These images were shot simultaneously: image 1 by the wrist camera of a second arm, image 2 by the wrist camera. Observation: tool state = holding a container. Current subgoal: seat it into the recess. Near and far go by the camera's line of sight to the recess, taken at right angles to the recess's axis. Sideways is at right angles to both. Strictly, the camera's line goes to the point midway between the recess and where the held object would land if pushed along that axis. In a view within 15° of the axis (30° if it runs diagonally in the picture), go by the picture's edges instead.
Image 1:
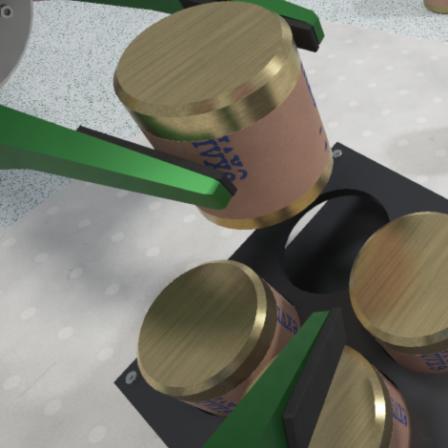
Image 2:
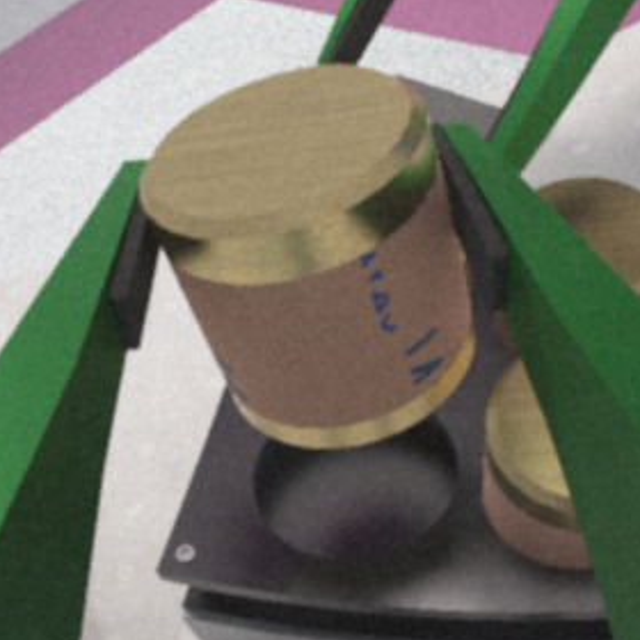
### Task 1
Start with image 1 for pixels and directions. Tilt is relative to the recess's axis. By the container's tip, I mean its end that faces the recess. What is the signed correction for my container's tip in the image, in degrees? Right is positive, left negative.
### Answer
8°
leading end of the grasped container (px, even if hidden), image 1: (265, 174)
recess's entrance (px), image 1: (333, 238)
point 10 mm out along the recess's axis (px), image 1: (323, 225)
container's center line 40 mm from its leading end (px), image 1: (215, 76)
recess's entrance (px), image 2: (354, 470)
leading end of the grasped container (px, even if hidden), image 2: (352, 356)
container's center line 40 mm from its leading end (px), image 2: (292, 180)
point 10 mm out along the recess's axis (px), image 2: (350, 448)
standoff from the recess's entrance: 47.2 mm
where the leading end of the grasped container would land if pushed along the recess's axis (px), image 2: (373, 480)
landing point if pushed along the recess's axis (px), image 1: (321, 244)
